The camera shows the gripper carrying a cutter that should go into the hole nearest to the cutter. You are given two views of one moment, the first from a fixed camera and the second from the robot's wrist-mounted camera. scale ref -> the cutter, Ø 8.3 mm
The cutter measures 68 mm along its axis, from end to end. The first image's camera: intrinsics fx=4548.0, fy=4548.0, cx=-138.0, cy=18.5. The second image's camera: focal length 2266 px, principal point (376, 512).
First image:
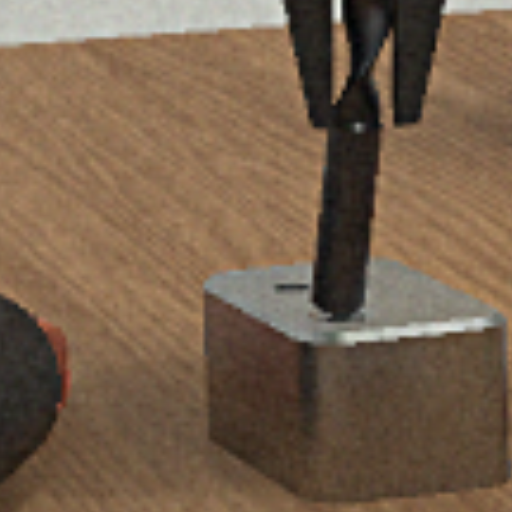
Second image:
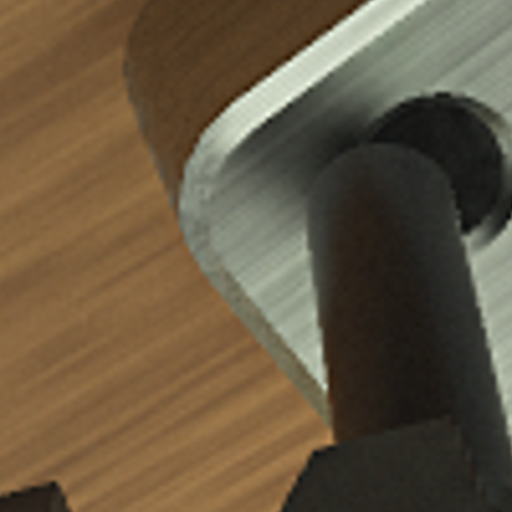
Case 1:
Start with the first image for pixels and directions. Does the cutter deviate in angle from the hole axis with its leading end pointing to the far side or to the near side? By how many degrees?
9° to the far side

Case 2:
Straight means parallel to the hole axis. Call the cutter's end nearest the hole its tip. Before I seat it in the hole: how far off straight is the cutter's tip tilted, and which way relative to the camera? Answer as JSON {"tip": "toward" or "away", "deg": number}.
{"tip": "away", "deg": 9}

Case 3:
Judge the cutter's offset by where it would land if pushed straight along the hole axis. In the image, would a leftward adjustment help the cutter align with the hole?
No

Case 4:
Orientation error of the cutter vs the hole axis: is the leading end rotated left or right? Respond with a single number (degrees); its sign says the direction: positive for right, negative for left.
-7

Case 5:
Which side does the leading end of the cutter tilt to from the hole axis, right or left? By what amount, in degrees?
7° left

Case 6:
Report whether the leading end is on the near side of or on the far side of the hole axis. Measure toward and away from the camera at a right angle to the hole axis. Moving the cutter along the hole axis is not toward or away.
near side

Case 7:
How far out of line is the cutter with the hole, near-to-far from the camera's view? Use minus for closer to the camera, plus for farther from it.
-3.7 mm
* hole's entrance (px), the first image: (341, 314)
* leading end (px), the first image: (336, 307)
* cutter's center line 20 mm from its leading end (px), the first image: (349, 183)
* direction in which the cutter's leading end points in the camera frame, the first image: [-0.06, 0.95, 0.31]
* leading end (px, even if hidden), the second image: (377, 203)
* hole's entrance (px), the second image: (435, 182)
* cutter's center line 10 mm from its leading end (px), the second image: (396, 301)
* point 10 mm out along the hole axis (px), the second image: (482, 248)
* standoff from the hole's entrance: 1.9 mm
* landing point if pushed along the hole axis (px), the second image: (370, 191)
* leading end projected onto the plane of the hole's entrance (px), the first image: (337, 319)

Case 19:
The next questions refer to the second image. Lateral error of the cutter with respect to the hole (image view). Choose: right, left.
Left

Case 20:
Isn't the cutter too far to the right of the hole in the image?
No
